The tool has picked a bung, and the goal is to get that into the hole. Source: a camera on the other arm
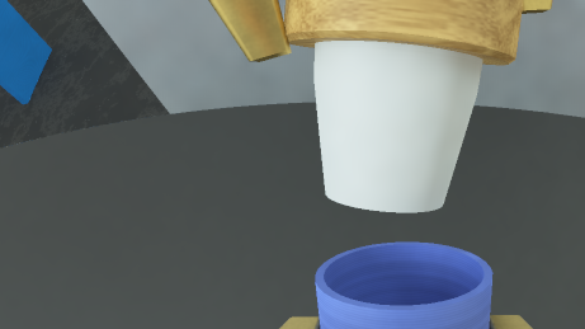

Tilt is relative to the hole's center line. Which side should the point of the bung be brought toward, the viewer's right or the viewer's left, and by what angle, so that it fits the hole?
The viewer's right, 7°
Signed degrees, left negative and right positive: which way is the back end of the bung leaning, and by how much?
+7°
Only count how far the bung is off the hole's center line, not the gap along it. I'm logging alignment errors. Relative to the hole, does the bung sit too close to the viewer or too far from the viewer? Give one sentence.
It sits too far from the viewer.
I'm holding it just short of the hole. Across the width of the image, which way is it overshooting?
To the left.
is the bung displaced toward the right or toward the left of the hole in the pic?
toward the left
